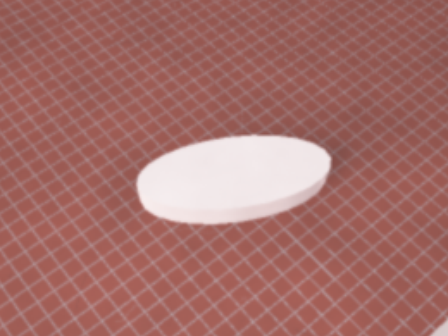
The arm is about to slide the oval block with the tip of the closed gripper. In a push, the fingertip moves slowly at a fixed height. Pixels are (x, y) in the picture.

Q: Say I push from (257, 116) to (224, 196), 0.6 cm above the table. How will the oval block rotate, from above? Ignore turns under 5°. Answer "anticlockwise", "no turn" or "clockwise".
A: no turn
